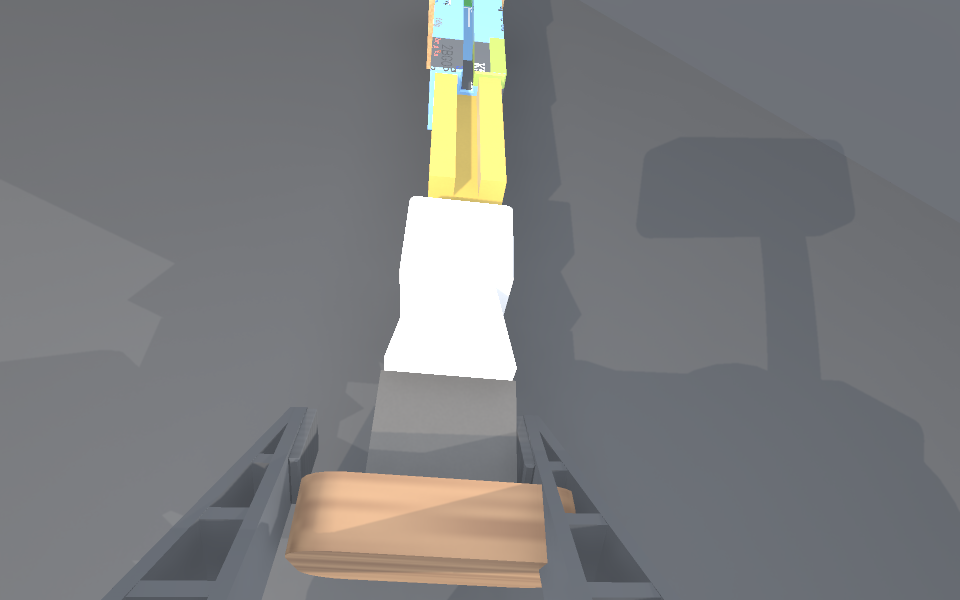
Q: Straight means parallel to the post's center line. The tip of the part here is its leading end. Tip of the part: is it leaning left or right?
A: Right.

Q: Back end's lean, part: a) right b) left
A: b

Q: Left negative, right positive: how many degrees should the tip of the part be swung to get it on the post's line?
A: -2°

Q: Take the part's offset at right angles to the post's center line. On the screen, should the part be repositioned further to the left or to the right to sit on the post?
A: It should be repositioned further to the right.

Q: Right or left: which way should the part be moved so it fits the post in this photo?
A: right
